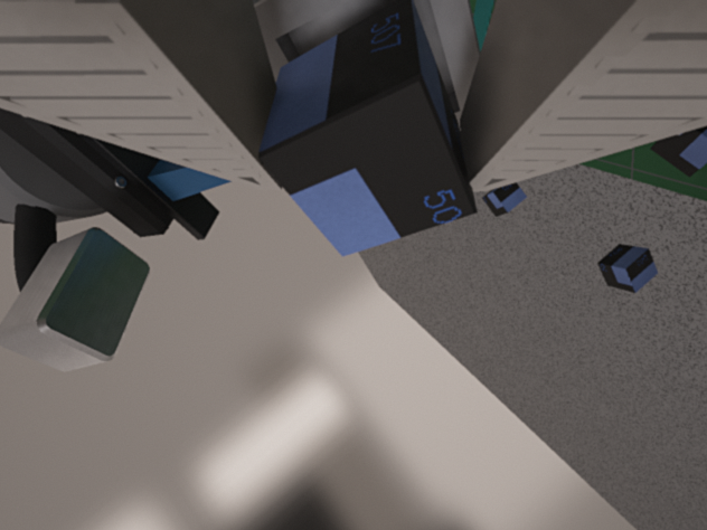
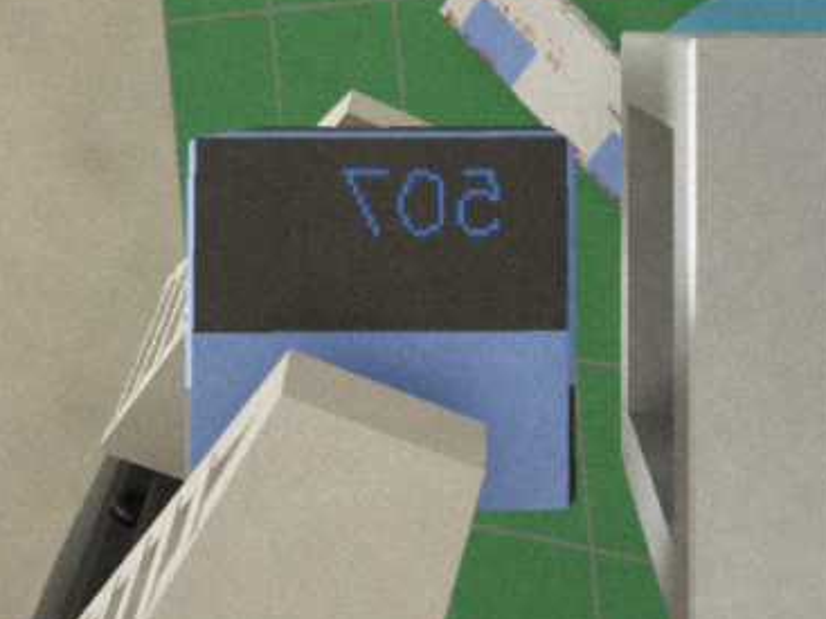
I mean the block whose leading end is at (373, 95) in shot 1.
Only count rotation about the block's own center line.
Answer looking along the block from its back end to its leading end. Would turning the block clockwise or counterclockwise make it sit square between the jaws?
Clockwise
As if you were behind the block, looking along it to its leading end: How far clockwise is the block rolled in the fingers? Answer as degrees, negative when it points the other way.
-27
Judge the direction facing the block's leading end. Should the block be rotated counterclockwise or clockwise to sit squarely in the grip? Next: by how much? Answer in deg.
Counterclockwise, 27 deg
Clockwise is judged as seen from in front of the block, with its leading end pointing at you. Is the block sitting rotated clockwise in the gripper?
Yes
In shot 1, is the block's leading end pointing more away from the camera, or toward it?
Away
